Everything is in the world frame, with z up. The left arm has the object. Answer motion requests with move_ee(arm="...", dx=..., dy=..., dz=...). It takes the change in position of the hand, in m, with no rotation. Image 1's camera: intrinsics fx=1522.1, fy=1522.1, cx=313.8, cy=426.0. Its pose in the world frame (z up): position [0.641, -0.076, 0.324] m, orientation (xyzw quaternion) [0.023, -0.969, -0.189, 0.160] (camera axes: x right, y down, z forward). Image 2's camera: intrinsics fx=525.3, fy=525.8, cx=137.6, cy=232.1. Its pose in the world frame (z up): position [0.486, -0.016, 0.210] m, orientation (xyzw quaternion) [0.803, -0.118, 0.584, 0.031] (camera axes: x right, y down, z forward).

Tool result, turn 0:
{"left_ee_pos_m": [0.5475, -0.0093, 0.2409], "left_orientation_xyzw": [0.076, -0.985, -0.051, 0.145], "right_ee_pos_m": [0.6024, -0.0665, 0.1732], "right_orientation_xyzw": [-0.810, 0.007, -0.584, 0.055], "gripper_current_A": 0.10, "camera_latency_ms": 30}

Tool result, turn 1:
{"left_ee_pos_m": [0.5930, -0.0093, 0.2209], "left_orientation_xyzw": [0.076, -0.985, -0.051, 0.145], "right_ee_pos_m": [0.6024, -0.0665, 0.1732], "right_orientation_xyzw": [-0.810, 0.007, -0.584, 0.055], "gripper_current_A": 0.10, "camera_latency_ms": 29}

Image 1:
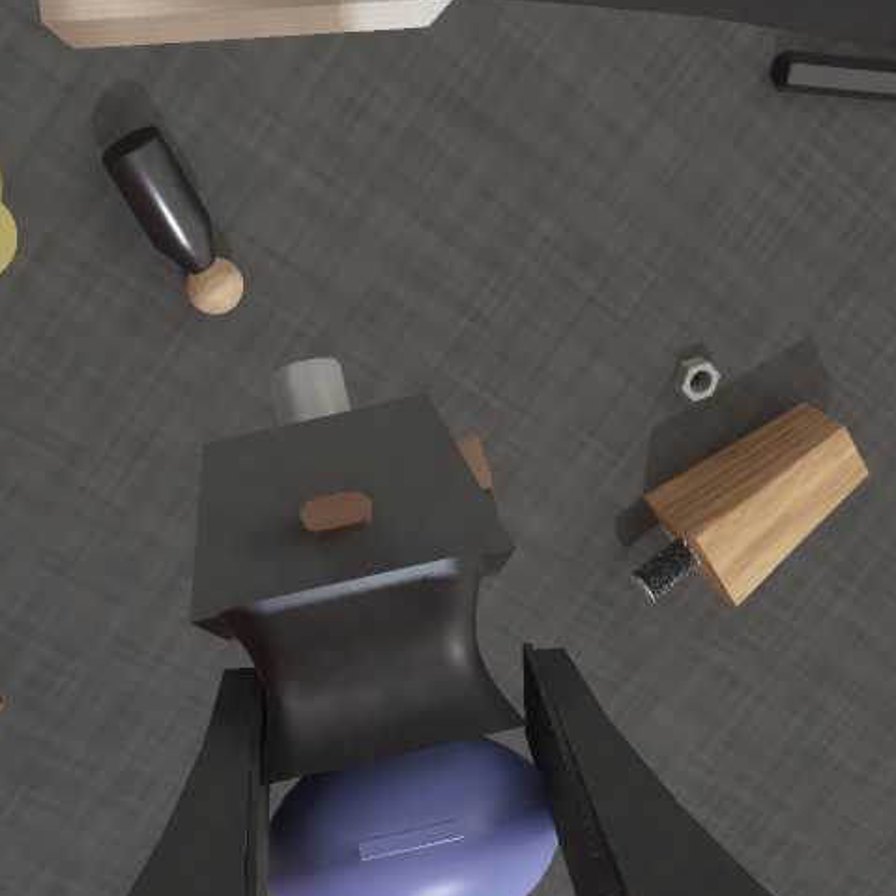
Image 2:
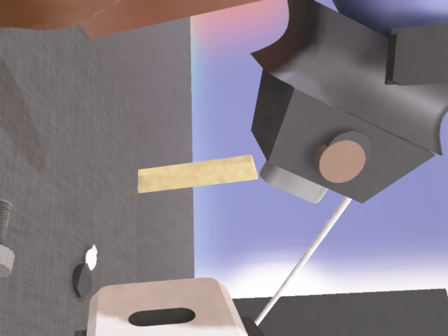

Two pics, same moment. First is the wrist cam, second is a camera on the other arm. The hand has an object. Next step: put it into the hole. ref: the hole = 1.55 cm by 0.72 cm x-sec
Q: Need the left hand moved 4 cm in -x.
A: move_ee(arm="left", dx=-0.0400, dy=0.0000, dz=0.0000)

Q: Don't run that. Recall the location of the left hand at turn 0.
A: [0.5475, -0.0093, 0.2409]
